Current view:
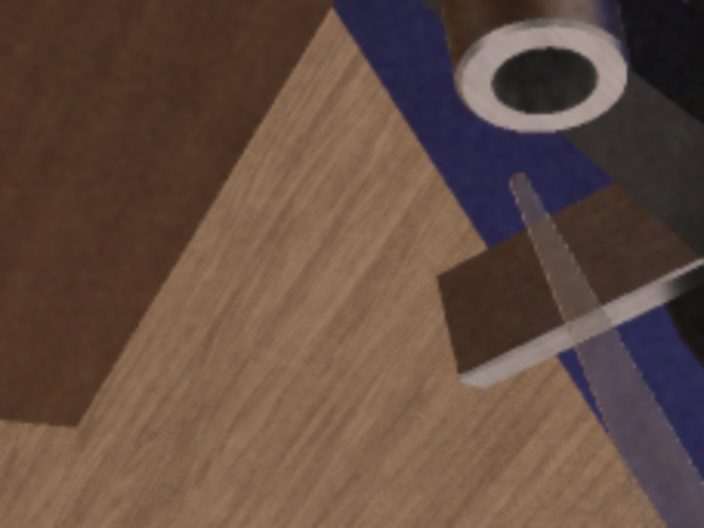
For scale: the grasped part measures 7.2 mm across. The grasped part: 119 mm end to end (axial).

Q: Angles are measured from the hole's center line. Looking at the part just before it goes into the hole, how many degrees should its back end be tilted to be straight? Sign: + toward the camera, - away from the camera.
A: -5°
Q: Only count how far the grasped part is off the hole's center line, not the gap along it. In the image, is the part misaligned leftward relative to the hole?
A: Yes
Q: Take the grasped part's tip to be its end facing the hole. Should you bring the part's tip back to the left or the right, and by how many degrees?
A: The right, 13°
